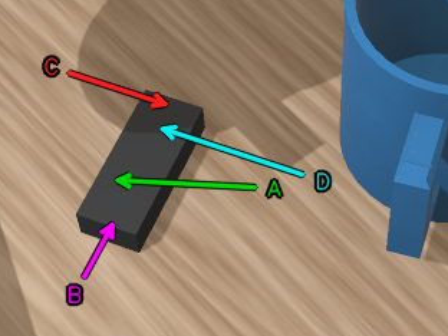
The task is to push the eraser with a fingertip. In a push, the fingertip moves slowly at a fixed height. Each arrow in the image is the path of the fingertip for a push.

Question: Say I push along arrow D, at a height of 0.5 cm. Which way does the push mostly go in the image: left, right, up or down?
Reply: left

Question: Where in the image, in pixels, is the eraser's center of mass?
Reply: (142, 169)

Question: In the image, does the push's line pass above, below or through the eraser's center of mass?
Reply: Above it

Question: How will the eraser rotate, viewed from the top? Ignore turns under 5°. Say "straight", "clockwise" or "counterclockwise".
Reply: counterclockwise
